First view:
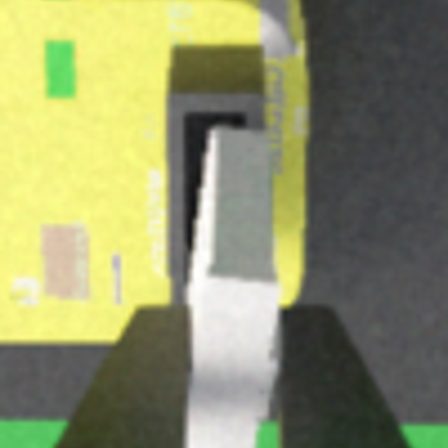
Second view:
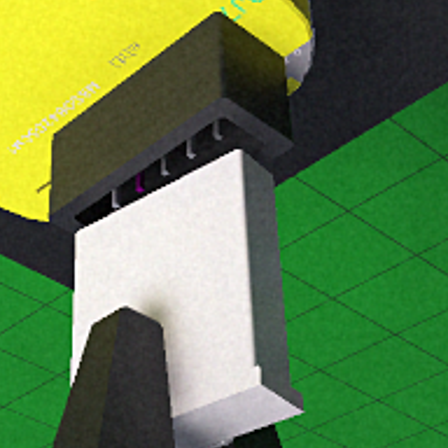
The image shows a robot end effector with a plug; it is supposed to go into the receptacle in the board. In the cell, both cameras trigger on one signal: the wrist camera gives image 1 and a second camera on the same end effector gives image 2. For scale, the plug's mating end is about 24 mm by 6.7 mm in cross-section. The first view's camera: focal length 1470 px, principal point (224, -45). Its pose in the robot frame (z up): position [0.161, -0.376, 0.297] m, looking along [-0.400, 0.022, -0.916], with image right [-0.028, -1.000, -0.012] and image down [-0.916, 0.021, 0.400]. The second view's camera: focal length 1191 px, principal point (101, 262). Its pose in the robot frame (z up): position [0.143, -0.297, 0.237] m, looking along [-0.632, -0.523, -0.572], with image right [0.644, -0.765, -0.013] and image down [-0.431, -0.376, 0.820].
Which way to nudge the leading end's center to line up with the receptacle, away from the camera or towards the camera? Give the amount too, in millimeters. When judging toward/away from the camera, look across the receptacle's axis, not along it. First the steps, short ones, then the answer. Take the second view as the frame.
The second view: leading end at (171, 204), receptacle at (165, 183)
The first view: leading end at (229, 218), receptacle at (215, 203)
Let g be the gap along the axis, d the offset away from the second view's camera, and s the offset to the right in the second view
s ≈ 0.6 mm
In the second view it looks 2.4 mm out along the axis: 0.78 g + 0.63 d = 2.4
In the first view it looks 1.7 mm across the axis (right is positive): 0.73 d + 0.68 s = 1.7
Solving: g = 1.6 mm, d = 1.8 mm
Answer: towards, 1.8 mm
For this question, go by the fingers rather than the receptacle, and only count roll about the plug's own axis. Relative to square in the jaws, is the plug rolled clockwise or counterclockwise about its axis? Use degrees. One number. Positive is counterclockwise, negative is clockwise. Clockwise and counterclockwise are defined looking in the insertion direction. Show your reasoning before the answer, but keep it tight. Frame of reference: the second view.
Across its leading end, its midline runs from (92, 244) to (257, 161)
Square in the fingers, that would run from (101, 249) to (249, 154)
So it's rolled about 7° clockwise
Answer: -7
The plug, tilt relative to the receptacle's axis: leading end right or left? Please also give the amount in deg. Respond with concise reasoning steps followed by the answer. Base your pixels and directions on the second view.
Leading end at (171, 204)
20 mm back along its center line: (174, 356)
If it were straight, that would be at (175, 356)
The difference has a component of 0.7 px left
At about 9.59 px/mm, that's 0.7 / 9.59 = 0.1 mm
Its rear end leans asin(0.1 / 20) = 0° that way
Answer: 0 degrees
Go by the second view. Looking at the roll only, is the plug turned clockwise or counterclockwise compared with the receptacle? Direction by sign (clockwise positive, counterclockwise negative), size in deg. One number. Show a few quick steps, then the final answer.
Across its leading end, its midline runs from (92, 244) to (257, 161)
Matched to the receptacle, that would run from (101, 249) to (249, 154)
So it's rolled about 7° clockwise
Answer: 7
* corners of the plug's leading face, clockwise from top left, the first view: (213, 125), (272, 132), (245, 305), (189, 299)
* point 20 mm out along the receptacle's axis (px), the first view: (211, 310)
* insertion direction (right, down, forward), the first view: [0.01, -0.40, 0.92]
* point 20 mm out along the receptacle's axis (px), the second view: (169, 333)
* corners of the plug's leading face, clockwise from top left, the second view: (73, 231), (239, 145), (275, 175), (111, 256)
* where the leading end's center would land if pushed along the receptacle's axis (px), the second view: (171, 193)
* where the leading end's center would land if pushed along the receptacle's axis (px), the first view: (229, 210)
